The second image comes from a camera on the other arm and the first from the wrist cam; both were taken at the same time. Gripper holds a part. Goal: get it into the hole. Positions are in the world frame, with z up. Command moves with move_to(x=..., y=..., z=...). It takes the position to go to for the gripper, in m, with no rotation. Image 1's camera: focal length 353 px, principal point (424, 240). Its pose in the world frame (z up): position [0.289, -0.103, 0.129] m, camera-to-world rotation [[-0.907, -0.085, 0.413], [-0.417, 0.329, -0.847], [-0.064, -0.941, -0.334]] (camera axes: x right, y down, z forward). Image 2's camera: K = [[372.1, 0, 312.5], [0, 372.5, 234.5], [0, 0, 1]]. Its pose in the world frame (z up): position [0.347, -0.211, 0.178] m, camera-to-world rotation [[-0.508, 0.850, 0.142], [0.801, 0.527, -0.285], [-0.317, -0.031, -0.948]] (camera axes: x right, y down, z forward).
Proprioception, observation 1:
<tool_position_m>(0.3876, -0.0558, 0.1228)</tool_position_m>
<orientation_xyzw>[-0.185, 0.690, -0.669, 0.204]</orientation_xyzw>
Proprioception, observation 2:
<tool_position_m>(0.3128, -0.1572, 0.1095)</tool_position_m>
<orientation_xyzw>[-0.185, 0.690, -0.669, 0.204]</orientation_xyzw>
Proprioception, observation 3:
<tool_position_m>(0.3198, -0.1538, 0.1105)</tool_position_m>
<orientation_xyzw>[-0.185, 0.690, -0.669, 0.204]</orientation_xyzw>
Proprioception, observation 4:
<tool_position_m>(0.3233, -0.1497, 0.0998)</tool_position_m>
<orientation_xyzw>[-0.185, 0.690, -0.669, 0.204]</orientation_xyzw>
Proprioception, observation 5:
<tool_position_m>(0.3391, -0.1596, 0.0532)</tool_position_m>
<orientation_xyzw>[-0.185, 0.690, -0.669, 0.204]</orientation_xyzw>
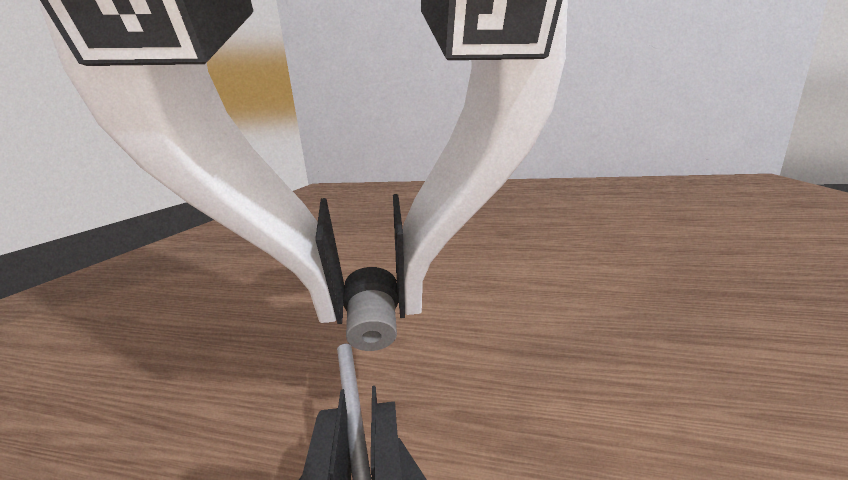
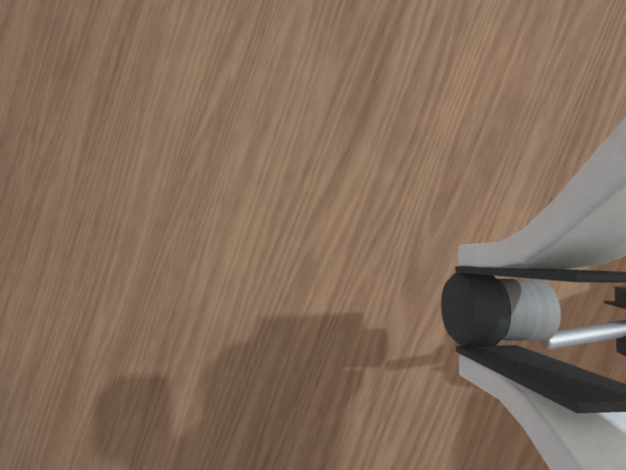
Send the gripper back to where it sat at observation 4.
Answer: move_to(x=0.3233, y=-0.1497, z=0.0998)
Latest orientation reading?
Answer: [-0.185, 0.690, -0.669, 0.204]
